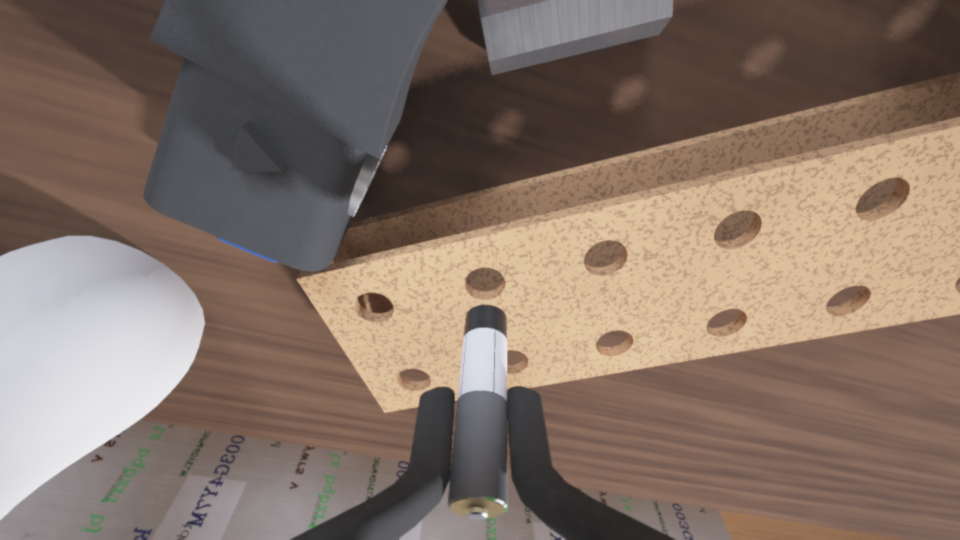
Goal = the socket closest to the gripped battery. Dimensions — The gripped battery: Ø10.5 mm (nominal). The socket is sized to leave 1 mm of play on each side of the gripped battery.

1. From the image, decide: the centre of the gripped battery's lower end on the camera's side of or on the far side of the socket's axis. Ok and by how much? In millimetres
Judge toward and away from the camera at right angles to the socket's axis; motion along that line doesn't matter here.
5 mm to the camera's side

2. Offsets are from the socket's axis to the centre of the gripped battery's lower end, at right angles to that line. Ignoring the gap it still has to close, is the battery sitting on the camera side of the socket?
Yes

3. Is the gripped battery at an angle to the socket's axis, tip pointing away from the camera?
no

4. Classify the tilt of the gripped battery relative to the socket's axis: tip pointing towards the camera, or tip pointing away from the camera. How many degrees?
6.4° towards

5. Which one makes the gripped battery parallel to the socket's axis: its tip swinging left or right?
left

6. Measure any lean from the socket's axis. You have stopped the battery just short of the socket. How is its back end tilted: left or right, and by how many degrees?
Left, 3.1°
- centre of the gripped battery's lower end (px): (486, 317)
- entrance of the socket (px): (484, 284)
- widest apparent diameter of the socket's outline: 41 px
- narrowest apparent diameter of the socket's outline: 32 px
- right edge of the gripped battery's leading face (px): (506, 317)
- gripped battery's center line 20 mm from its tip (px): (482, 387)
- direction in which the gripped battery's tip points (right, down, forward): [0.05, -0.67, 0.74]
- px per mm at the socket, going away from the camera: 2.6
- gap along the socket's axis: 21 mm
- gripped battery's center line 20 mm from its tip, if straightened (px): (487, 381)
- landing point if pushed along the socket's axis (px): (485, 269)
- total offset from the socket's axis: 5 mm
